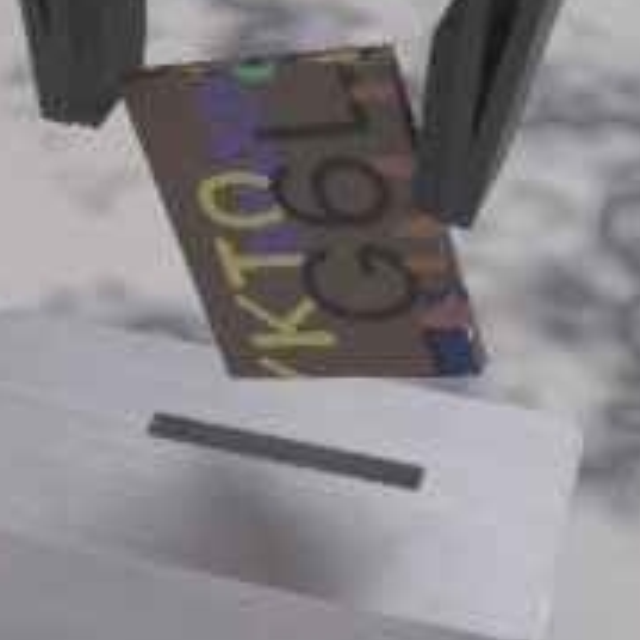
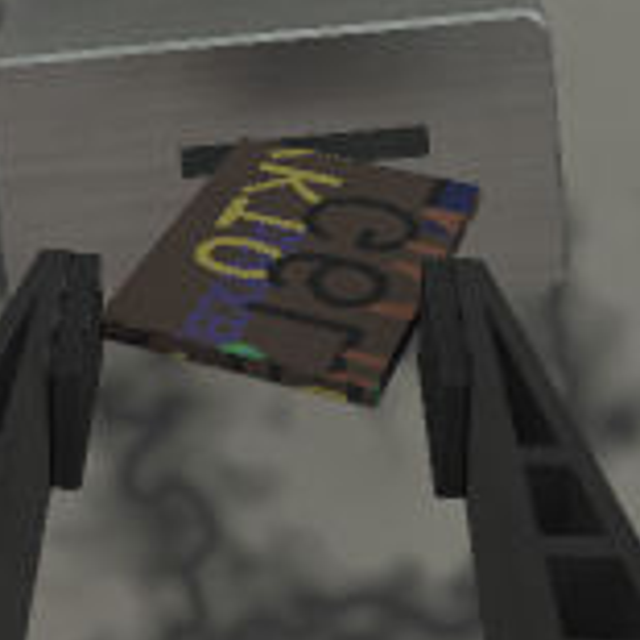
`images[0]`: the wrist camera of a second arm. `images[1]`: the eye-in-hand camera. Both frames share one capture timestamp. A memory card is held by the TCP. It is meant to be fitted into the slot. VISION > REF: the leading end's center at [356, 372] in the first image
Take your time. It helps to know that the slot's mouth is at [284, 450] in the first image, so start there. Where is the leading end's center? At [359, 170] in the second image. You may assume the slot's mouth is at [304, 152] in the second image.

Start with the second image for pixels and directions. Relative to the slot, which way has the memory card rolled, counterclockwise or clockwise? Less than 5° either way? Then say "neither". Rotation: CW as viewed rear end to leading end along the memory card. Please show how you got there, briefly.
Across its leading end, its midline runs from [243, 145] to [480, 195]
Matched to the slot, that would run from [243, 159] to [480, 181]
So it's rolled about 7° clockwise
Answer: clockwise
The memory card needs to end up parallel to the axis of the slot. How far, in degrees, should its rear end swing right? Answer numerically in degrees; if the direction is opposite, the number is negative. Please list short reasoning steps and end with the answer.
Leading end at [359, 170]
30 mm back along its center line: [241, 348]
If it were straight, that would be at [375, 349]
The difference has a component of 134.7 px left
At about 12.46 px/mm, that's 134.7 / 12.46 = 10.8 mm
Its rear end leans asin(10.8 / 30) = 21° that way, so its leading end points right
Answer: 21
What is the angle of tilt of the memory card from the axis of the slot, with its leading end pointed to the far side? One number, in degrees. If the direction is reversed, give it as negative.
-1
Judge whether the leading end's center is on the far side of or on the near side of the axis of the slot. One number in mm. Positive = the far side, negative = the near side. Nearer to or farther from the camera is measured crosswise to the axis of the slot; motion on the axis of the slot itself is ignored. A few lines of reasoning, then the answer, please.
The second image: leading end at [359, 170], slot at [304, 152]
The first image: leading end at [356, 372], slot at [284, 450]
Let g be the gap along the axis, d the offset away from the second image's camera, and s the offset to the right in the second image
s ≈ 5.3 mm
In the second image it looks 1.8 mm out along the axis: 0.45 g + 0.89 d - 0.03 s = 1.8
In the first image it looks 7.5 mm out along the axis: 0.74 g - 0.66 d - 0.13 s = 7.5
Solving: g = 9.0 mm, d = -2.3 mm
Answer: -2.3
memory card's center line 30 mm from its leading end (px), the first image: [256, 83]
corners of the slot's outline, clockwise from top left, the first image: [154, 410], [425, 467], [418, 492], [144, 434]
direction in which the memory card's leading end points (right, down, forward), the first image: [0.34, 0.75, 0.56]
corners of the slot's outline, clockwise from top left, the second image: [178, 147], [427, 124], [430, 156], [182, 179]
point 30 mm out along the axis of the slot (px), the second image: [309, 316]
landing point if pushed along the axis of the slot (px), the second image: [355, 127]
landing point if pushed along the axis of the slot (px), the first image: [347, 447]
